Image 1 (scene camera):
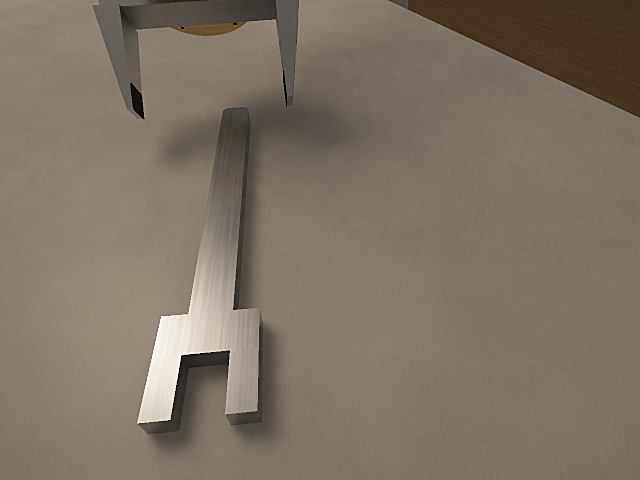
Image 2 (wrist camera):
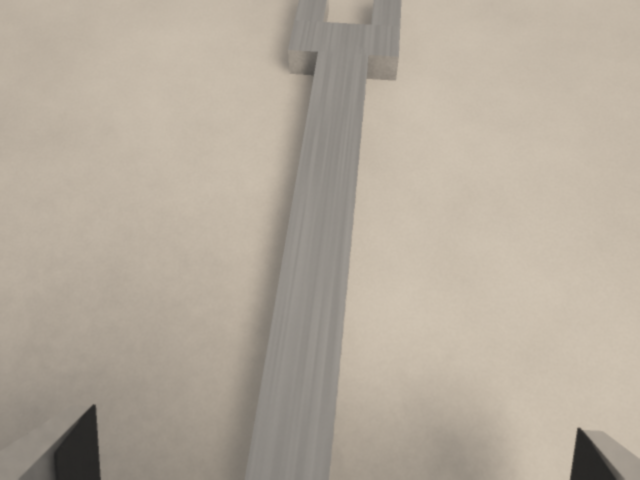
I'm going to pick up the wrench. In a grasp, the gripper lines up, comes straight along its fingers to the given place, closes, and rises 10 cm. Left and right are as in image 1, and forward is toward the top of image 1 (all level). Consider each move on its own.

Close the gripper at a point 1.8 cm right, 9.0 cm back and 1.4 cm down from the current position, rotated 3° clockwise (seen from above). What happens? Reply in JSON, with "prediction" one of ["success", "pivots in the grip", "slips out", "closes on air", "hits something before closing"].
{"prediction": "success"}

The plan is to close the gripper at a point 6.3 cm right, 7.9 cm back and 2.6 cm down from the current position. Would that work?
No.

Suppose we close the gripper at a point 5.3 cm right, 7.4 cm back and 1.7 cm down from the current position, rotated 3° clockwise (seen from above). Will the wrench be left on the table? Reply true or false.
true

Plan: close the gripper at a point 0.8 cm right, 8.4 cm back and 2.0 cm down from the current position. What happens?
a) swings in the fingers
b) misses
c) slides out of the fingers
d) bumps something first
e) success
d

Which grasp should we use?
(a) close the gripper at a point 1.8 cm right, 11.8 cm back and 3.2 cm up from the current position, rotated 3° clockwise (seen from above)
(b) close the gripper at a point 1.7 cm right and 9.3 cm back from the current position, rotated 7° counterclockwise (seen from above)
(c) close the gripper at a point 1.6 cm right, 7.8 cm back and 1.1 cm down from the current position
(c)
